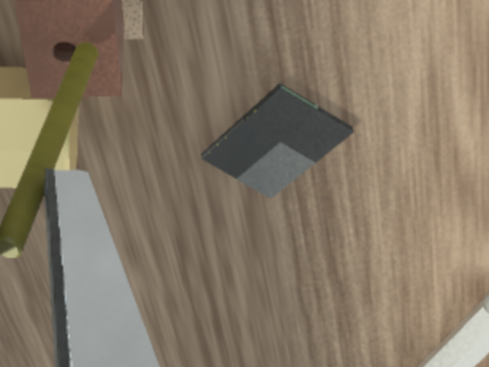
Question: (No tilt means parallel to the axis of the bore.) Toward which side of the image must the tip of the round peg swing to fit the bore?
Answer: Left
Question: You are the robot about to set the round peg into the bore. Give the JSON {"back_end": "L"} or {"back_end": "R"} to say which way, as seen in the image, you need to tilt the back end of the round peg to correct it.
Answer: {"back_end": "R"}
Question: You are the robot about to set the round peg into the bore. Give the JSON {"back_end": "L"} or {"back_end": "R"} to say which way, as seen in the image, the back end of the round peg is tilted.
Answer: {"back_end": "L"}
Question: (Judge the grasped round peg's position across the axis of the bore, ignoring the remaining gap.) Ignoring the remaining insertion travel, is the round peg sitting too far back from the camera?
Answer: No.
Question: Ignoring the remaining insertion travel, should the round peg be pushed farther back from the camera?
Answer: Yes.
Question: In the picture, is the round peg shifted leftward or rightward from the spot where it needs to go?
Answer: It's shifted rightward.
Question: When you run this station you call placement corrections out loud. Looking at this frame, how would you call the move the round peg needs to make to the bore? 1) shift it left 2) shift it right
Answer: 1
